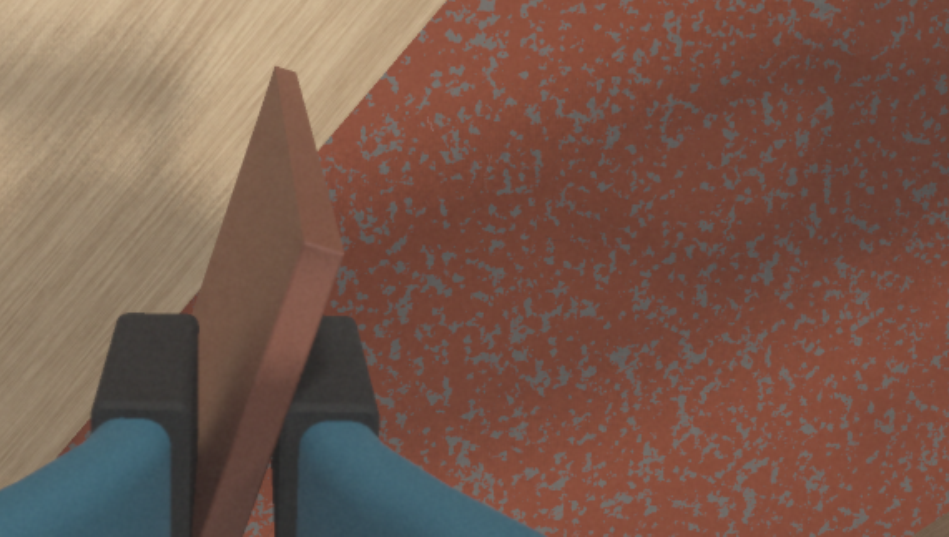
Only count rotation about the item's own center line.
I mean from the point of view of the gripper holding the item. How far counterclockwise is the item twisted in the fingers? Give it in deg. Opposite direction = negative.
-17
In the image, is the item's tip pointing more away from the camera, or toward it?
away
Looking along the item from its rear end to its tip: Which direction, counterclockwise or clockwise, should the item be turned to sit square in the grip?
counterclockwise
